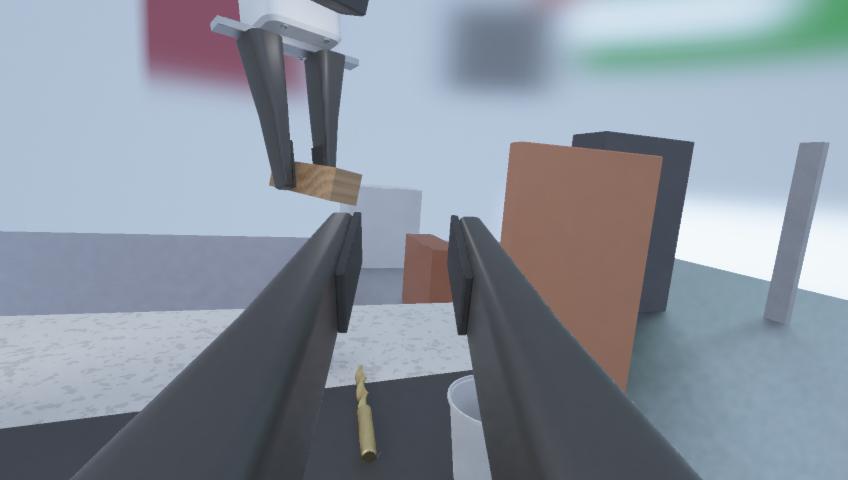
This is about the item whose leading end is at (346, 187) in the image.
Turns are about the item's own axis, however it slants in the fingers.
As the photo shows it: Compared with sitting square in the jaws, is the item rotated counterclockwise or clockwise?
clockwise
